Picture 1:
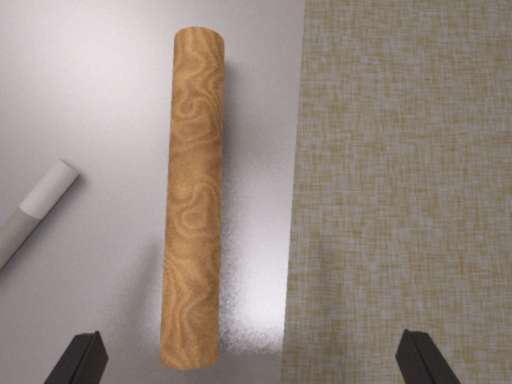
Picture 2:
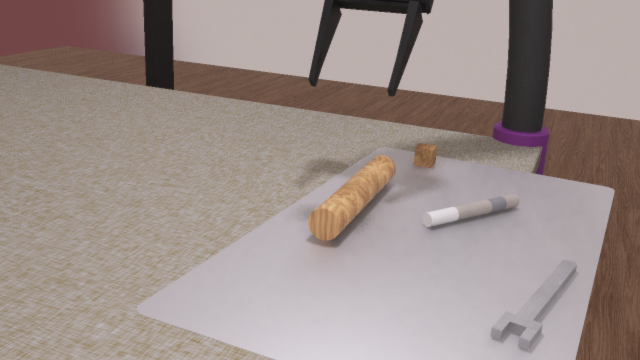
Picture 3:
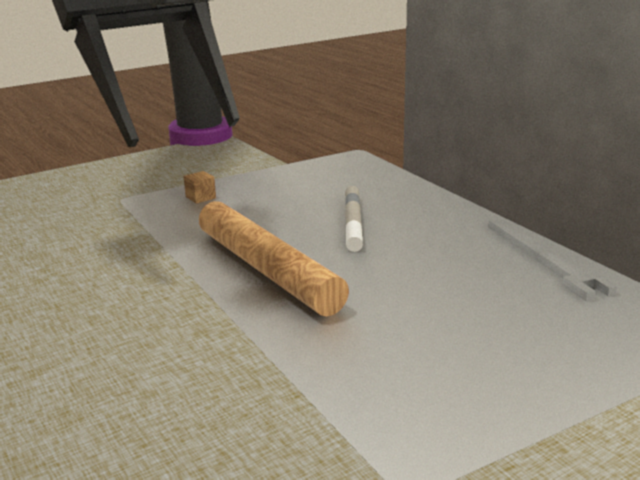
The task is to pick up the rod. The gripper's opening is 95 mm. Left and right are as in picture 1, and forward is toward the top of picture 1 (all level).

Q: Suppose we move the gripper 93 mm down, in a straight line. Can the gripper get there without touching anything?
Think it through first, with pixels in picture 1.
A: Path of the gripper's tip: (252, 343) to (252, 299)
Height above the table: 124 mm to 31 mm
After 87 mm, a finger hits the rod at (170, 310).
Answer: No

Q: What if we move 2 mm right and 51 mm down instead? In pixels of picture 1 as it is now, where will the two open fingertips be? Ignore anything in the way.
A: (155, 313) and (357, 312)

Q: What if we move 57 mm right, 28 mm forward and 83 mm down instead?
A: (269, 251) and (432, 251)
